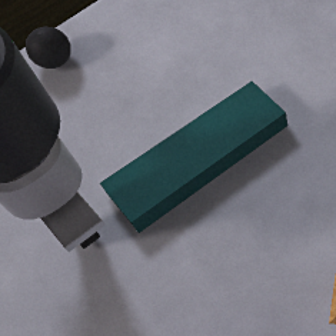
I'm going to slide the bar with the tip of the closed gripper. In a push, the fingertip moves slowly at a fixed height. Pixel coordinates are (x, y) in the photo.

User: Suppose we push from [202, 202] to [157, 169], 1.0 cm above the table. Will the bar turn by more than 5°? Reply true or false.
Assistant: true
